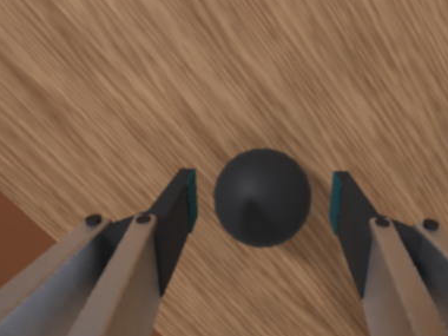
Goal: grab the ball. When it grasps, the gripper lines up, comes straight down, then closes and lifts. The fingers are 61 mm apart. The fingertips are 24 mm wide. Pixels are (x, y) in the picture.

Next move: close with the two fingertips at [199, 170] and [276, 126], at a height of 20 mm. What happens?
It slips out as the fingers close.
